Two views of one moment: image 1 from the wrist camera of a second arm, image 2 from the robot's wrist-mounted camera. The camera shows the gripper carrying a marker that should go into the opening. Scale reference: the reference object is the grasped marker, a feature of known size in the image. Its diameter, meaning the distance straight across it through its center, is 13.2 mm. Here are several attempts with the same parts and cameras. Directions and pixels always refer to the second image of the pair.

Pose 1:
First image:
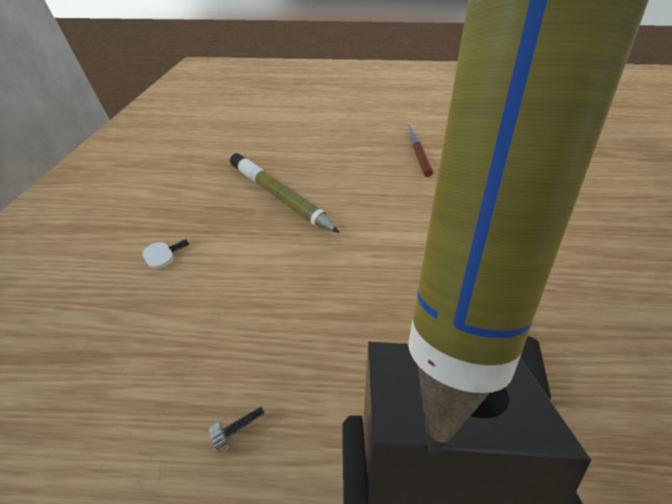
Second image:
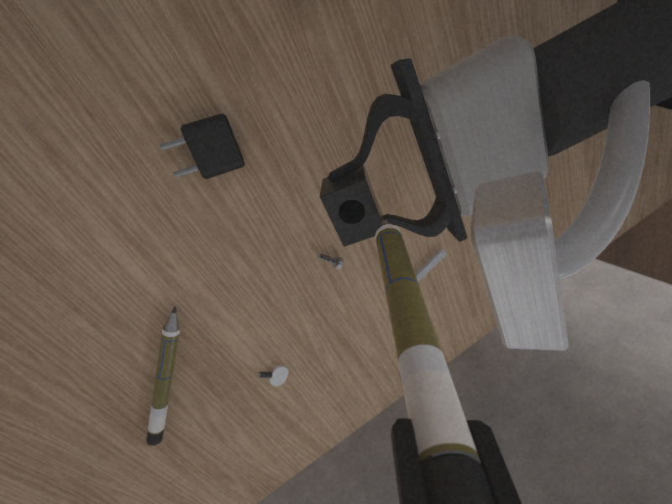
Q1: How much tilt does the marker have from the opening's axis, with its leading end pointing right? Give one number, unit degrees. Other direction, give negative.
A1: -1
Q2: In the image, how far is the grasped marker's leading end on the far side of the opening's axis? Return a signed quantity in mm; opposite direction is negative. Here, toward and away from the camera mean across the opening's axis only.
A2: 6.9
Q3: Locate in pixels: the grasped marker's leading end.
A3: (383, 219)
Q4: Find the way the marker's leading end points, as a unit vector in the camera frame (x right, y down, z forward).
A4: [0.02, -0.51, 0.86]
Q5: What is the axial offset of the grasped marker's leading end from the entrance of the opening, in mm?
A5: 1.0 mm

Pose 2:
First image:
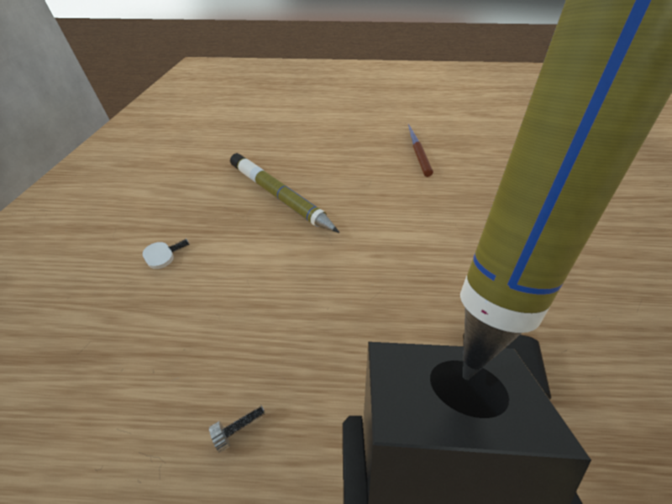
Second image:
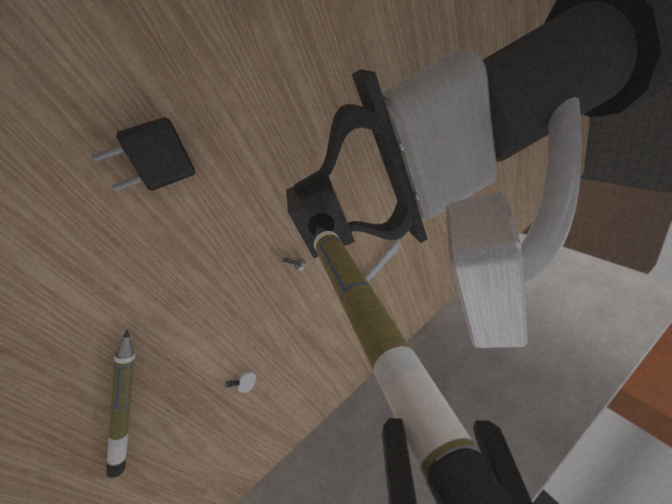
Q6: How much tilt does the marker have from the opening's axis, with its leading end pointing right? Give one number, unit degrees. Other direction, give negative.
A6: -8
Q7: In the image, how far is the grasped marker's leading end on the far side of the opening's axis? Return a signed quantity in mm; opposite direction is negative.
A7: 0.2
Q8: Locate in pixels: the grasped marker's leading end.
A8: (317, 226)
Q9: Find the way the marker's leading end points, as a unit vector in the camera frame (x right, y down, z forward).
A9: [-0.28, -0.48, 0.83]
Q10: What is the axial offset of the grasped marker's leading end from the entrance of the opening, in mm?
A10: 0.3 mm
